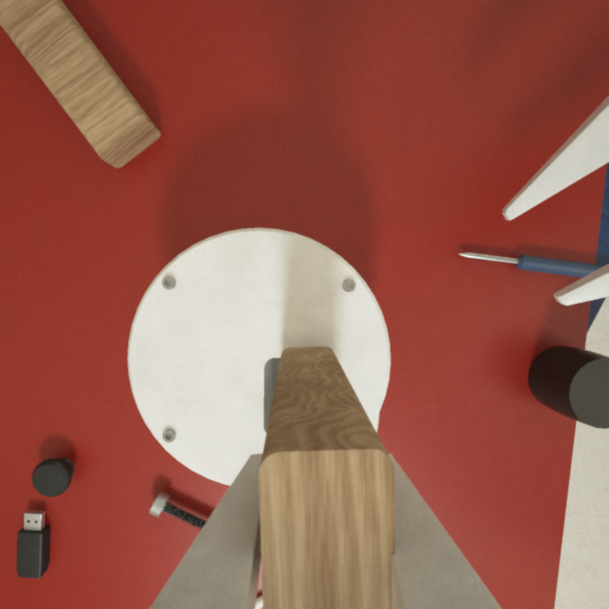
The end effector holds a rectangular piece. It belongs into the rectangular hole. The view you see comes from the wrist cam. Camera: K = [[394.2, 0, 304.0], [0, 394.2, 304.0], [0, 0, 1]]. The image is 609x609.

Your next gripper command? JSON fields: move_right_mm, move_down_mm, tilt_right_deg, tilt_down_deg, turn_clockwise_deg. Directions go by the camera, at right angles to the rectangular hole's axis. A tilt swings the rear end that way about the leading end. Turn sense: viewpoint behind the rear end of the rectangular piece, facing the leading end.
{"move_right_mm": -8.4, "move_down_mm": 7.8, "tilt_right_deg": -2, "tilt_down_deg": -1, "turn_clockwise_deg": 2}
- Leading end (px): [308, 385]
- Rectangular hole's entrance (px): [291, 397]
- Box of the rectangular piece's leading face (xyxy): [280, 346, 335, 424]
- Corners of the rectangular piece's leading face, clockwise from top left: [280, 347], [334, 346], [335, 423], [282, 424]
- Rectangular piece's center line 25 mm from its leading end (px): [310, 401]
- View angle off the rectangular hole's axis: 16°
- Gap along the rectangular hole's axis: 0.61 cm
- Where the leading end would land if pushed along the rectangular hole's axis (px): [308, 382]
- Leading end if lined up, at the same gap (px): [291, 401]
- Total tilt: 2°
